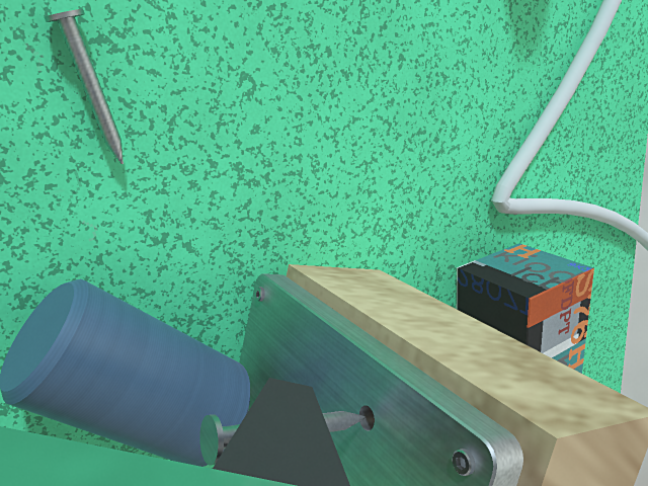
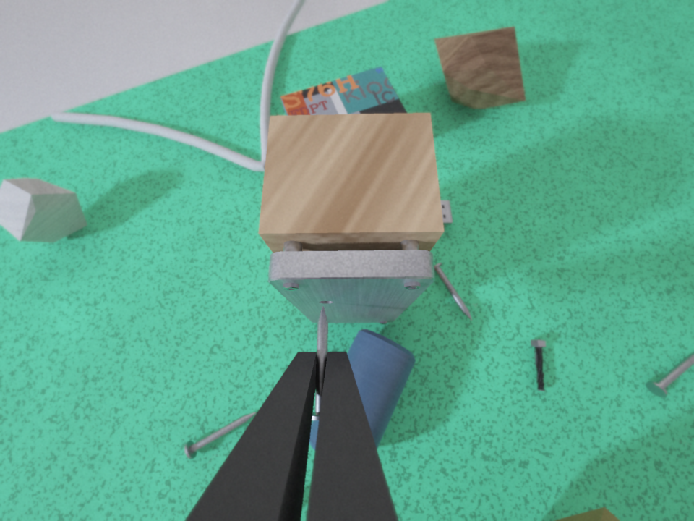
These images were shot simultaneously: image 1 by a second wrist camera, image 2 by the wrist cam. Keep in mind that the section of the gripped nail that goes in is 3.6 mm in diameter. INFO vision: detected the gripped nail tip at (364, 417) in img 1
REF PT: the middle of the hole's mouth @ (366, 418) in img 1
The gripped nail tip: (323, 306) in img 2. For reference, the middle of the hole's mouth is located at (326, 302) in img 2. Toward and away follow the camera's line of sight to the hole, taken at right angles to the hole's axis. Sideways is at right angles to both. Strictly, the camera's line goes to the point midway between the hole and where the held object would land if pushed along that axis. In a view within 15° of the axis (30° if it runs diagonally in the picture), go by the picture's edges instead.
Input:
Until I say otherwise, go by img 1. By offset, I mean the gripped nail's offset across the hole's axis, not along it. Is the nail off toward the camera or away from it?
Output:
toward
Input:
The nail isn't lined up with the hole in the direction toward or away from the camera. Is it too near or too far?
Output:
Too near
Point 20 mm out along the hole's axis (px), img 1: (282, 430)
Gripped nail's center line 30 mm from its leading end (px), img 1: (226, 437)
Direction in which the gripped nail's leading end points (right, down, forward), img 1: [0.82, 0.08, 0.56]
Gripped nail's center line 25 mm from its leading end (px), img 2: (321, 388)
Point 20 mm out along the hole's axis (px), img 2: (325, 365)
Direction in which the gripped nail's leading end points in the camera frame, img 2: [0.00, -0.95, 0.32]
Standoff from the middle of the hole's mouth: 1.6 mm
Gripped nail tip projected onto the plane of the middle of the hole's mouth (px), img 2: (323, 301)
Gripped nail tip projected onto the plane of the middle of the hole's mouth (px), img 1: (370, 416)
